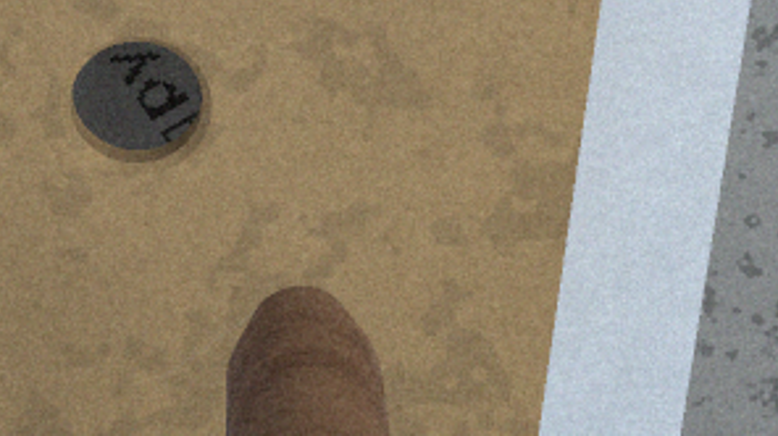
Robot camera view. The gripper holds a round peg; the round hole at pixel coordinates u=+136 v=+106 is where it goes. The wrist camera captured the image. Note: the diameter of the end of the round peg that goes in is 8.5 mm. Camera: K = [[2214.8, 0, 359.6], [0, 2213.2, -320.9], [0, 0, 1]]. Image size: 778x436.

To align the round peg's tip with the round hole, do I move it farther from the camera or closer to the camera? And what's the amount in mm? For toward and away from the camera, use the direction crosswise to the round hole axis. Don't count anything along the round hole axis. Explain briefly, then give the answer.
Tip at (300, 333), round hole at (136, 106)
Gap along the axis ≈ 22.3 mm
Pushed straight in, it lands at (291, 153)
Its miss has a component of 44.8 px farther from the camera
Scale that way ≈ 13.86 px/mm
Offset = 44.8 / 13.86 = 3.2 mm
Final answer: Closer, 3.2 mm
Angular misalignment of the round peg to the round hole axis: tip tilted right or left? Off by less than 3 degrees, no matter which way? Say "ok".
ok
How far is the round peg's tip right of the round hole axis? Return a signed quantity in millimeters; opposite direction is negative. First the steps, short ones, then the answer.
Tip at (300, 333), round hole at (136, 106)
Gap along the axis ≈ 22.3 mm
Pushed straight in, it lands at (291, 153)
Its miss has a component of 156.2 px right
Scale that way ≈ 15.16 px/mm
Offset = 156.2 / 15.16 = 10.3 mm
Final answer: 10.3
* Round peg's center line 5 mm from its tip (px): (303, 378)
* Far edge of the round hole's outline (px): (135, 167)
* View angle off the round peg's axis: 28 degrees
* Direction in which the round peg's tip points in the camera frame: [-0.06, -0.20, 0.98]
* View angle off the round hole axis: 26 degrees
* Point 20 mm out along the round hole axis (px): (120, 260)
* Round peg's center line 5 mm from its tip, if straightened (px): (302, 382)
